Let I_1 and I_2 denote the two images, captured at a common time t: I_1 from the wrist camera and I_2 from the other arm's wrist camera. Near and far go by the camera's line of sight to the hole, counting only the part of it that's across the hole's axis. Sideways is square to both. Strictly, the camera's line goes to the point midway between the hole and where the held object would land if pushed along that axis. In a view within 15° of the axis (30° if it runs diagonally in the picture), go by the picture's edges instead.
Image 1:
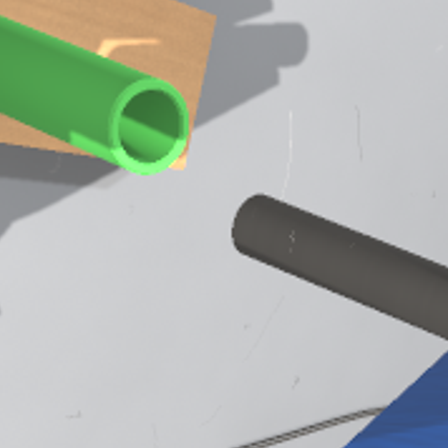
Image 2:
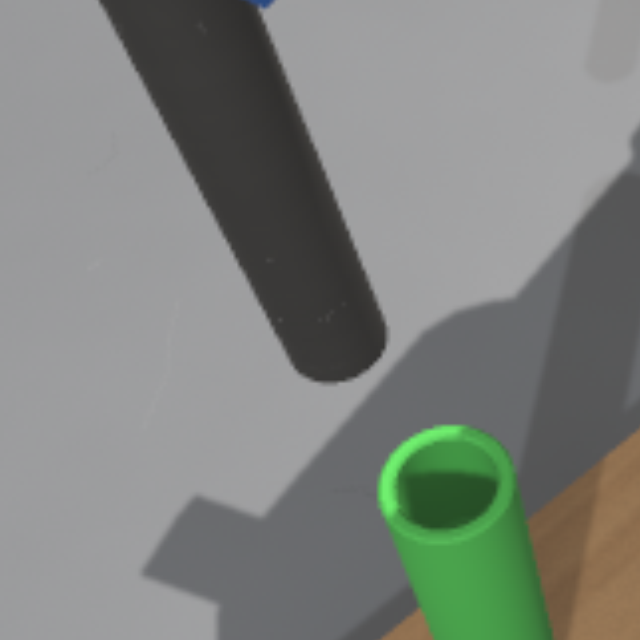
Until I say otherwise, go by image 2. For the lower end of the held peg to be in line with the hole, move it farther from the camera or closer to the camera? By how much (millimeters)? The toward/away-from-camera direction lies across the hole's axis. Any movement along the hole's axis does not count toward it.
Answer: 6.3 mm closer
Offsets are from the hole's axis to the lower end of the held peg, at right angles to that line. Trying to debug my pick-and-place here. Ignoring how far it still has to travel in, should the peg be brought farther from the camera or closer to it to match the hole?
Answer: Closer
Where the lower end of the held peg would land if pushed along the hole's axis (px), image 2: [379, 451]
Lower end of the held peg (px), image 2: [337, 340]
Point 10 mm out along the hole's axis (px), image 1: [201, 149]
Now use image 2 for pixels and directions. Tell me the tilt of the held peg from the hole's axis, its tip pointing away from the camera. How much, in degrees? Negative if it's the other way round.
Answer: 2.0
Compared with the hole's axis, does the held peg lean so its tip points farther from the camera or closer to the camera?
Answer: Farther
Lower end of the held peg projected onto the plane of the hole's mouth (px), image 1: [157, 181]
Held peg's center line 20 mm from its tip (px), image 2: [275, 207]
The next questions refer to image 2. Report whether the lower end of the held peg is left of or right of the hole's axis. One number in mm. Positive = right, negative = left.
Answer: -5.5
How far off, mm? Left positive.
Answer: 5.5 mm
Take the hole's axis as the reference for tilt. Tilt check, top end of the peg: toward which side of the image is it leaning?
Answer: Left
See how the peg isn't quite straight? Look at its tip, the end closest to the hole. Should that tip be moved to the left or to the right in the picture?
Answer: Left
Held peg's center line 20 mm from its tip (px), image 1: [366, 270]
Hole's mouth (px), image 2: [446, 481]
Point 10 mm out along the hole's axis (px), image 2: [430, 429]
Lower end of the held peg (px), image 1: [255, 225]
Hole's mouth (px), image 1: [152, 128]
